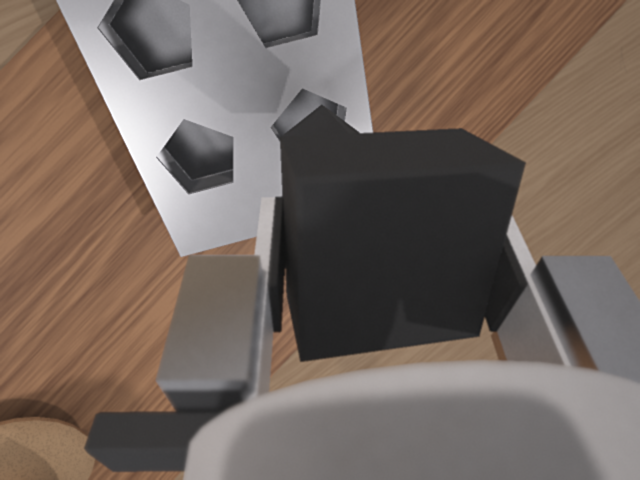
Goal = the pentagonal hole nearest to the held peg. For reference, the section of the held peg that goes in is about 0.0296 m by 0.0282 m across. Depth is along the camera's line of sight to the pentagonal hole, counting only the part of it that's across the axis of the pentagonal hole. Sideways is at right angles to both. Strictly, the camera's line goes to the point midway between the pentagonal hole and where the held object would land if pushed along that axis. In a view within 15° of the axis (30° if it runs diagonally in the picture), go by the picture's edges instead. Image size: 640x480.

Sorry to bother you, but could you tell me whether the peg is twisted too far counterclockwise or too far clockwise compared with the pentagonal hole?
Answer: Clockwise

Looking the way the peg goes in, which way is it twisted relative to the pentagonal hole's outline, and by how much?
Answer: Clockwise, 13°

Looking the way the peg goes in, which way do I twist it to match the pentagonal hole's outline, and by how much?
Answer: Counterclockwise, 13°

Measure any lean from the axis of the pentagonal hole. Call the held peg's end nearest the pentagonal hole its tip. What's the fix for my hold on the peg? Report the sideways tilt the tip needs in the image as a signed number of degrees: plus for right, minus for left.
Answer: 2°

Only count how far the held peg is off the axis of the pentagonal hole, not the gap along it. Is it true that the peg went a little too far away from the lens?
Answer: No

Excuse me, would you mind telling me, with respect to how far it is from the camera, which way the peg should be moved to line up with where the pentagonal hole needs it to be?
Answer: Farther from the camera
